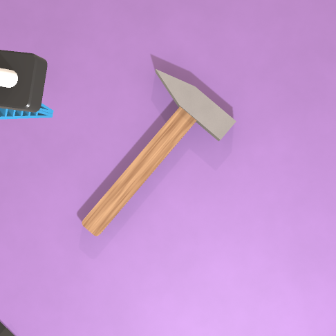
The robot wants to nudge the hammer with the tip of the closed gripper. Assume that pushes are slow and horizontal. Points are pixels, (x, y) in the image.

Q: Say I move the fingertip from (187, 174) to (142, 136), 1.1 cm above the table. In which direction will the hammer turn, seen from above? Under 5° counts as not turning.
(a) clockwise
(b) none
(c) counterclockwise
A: a
